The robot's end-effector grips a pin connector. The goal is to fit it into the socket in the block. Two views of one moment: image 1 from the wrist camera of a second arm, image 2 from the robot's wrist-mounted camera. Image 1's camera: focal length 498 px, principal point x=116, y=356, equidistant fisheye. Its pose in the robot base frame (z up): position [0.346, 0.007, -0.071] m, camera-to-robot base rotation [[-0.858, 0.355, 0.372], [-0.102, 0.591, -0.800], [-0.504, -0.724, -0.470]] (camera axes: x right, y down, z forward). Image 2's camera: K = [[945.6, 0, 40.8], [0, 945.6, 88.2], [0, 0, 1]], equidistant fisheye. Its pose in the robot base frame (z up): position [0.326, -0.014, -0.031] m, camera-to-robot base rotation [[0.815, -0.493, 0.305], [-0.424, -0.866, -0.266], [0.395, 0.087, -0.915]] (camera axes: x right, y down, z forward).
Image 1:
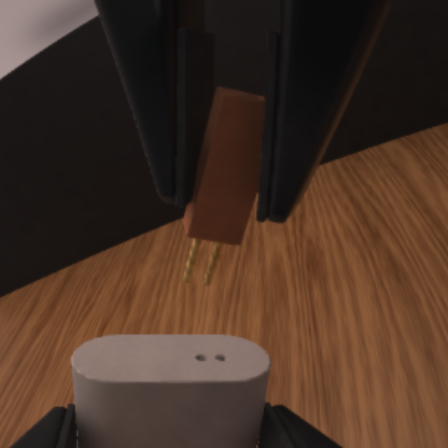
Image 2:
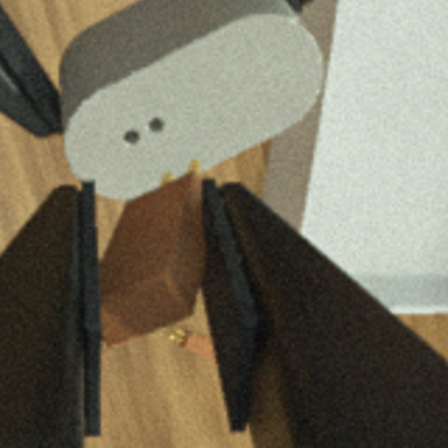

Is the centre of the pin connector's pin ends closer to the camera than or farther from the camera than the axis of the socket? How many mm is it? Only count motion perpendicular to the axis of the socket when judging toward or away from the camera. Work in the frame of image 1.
Closer, 1.0 mm

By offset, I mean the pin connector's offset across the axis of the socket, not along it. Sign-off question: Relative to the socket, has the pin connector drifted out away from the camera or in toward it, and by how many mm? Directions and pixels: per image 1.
In toward the camera, 1.0 mm

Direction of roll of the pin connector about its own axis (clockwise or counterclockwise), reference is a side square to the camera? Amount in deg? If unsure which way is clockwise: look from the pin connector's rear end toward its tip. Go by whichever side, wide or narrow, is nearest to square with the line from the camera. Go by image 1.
Counterclockwise, 17.4°

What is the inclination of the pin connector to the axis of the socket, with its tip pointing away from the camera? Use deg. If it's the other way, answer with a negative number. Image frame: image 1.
11.5

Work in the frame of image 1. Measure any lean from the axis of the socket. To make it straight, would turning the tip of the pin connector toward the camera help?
Yes

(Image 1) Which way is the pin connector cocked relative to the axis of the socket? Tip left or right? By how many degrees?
Left, 12.5°

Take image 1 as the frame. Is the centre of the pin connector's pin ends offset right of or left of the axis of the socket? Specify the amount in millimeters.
Left, 2.5 mm

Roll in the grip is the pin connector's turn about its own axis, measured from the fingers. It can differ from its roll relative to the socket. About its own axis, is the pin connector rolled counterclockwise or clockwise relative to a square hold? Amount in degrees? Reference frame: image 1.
Counterclockwise, 30.8°
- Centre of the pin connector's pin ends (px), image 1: x=196, y=282
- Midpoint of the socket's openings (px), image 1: x=211, y=357
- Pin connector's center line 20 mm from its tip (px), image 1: x=243, y=120
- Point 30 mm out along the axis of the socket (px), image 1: x=224, y=115
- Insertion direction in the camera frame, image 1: [0.02, 0.88, 0.48]
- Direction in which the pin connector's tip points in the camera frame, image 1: [-0.16, 0.73, 0.67]
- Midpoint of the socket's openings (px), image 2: x=143, y=131
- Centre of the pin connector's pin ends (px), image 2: x=181, y=171
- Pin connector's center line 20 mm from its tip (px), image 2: x=142, y=292
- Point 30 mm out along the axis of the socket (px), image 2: x=191, y=340
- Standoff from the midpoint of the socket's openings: 10.5 mm
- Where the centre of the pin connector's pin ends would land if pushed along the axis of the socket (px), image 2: x=165, y=114
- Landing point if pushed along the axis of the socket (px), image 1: x=192, y=359
